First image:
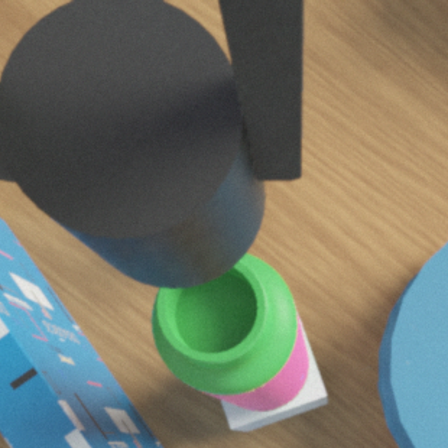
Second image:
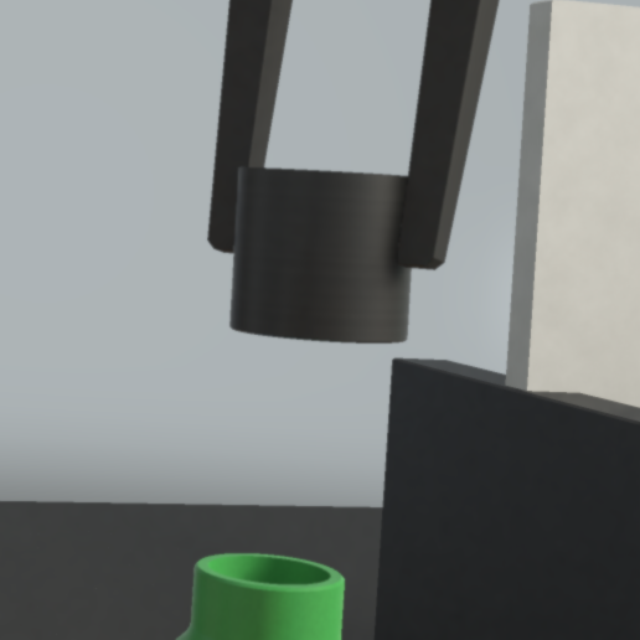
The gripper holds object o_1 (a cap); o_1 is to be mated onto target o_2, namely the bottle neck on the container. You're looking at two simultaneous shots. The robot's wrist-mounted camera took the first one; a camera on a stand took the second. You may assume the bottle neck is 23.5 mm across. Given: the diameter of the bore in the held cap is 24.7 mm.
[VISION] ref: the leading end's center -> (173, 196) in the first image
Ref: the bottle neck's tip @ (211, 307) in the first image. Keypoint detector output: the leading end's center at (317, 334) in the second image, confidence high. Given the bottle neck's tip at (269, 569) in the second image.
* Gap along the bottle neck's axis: 37.1 mm
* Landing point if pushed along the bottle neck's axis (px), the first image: (215, 261)
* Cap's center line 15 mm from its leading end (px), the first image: (146, 156)
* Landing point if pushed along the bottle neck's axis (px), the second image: (303, 562)
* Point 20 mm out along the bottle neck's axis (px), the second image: (277, 443)
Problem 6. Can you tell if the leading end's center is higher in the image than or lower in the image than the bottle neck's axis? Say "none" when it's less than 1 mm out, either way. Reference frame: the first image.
Higher
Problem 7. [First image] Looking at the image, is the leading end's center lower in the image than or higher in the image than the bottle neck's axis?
Higher
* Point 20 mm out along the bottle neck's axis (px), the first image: (191, 285)
